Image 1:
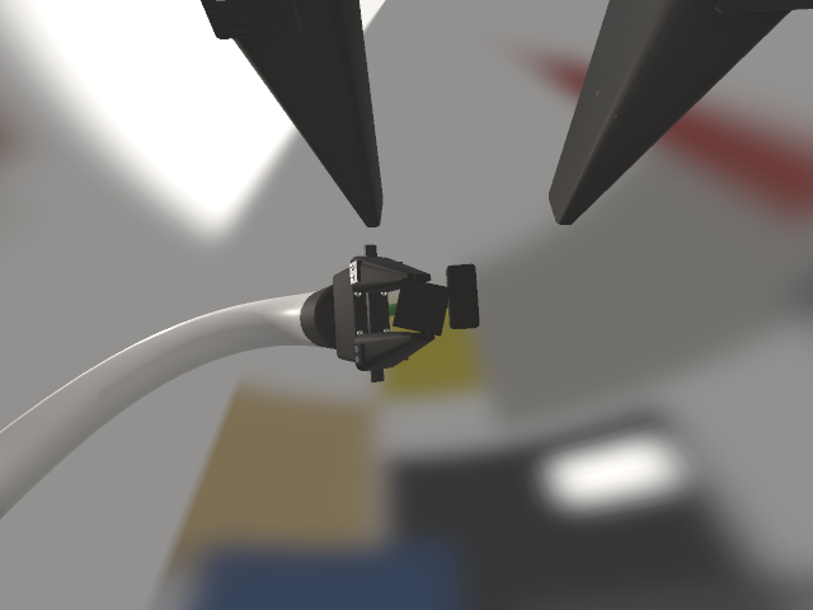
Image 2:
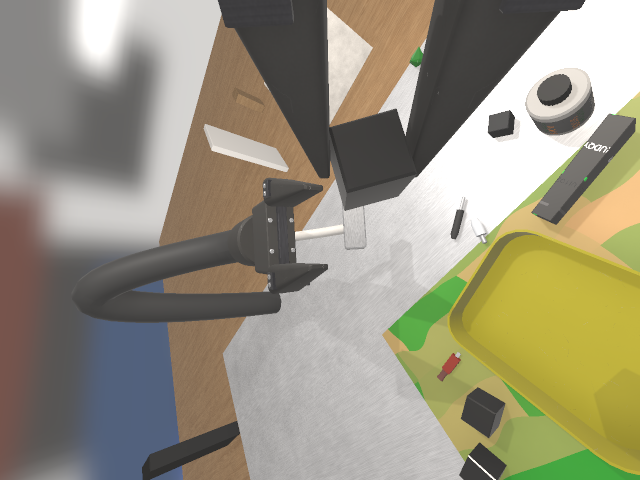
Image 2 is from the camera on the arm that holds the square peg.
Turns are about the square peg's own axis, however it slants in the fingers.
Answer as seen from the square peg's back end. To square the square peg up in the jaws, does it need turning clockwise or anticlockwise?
clockwise

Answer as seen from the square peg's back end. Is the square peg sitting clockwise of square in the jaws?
no

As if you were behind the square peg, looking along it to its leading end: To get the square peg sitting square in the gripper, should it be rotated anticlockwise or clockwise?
clockwise
